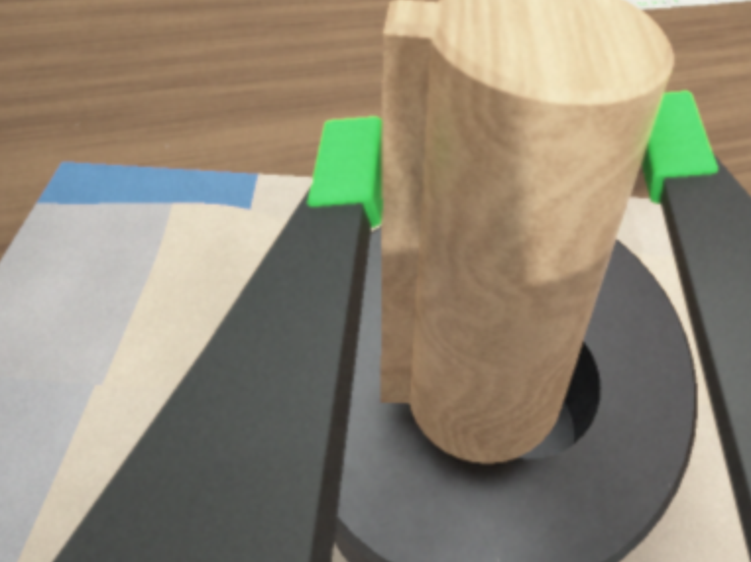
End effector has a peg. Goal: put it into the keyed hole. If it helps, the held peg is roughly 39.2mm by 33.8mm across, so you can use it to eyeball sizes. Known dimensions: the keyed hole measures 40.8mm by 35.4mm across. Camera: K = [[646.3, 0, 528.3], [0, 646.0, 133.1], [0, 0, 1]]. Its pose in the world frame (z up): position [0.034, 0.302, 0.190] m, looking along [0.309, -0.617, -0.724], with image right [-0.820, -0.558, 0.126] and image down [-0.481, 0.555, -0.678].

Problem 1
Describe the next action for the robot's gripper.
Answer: Swing the peg's top 9° closer to the camera, pivoting on its tip. Twist it 14° counterclockwise, as seen from its top. Shift the peg 9.0 mm right and 8.5 mm farther from the camera. Then slide it straight in.

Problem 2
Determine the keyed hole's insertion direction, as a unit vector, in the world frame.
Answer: [0.00, 0.00, -1.00]

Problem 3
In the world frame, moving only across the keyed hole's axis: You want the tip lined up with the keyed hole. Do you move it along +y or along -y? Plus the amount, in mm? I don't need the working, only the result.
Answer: 11.2 mm -y

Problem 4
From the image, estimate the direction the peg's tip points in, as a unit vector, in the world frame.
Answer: [-0.07, 0.14, -0.99]

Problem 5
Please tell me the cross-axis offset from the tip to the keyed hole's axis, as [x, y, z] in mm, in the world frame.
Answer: [-5.4, -11.2, 0.0]

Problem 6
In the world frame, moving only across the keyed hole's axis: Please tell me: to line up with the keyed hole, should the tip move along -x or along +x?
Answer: -x

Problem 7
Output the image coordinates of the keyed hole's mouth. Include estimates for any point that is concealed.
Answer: (528, 379)

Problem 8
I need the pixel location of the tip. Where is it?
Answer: (485, 387)

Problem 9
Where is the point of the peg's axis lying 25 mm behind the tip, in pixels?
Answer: (498, 318)

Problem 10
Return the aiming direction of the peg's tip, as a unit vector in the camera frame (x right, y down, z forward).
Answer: [-0.14, 0.78, 0.60]

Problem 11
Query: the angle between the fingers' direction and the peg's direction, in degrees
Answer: 98

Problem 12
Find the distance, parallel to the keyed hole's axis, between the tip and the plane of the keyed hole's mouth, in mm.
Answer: 9.5 mm

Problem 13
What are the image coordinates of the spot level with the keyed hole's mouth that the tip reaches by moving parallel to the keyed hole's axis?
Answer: (482, 403)

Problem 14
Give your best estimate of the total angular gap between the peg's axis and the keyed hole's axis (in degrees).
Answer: 9
